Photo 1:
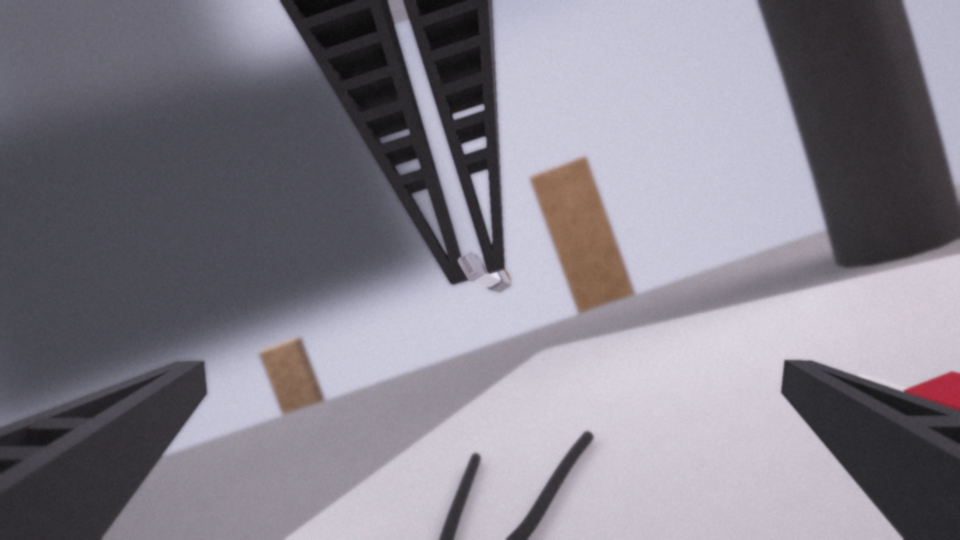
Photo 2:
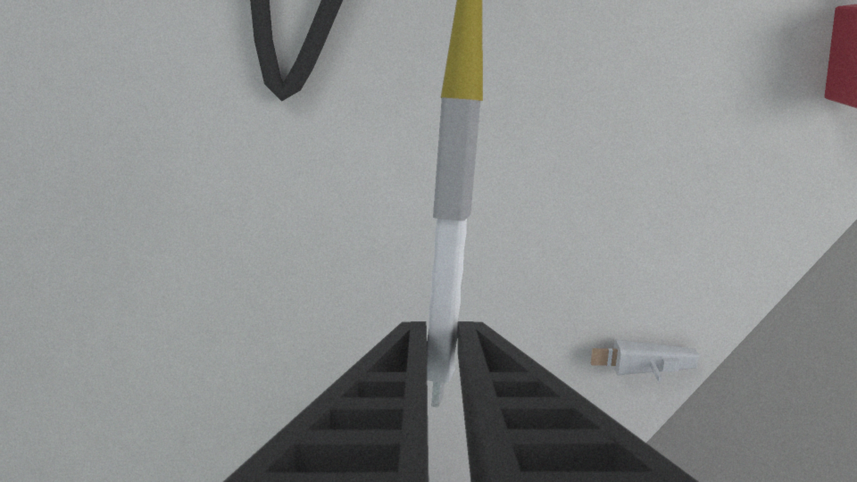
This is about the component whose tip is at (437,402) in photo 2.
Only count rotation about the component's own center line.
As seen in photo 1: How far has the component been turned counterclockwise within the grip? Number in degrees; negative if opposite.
13
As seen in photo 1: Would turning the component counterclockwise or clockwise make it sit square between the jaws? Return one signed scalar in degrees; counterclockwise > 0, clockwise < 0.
-13
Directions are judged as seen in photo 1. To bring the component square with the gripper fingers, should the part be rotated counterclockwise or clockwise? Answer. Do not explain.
Clockwise
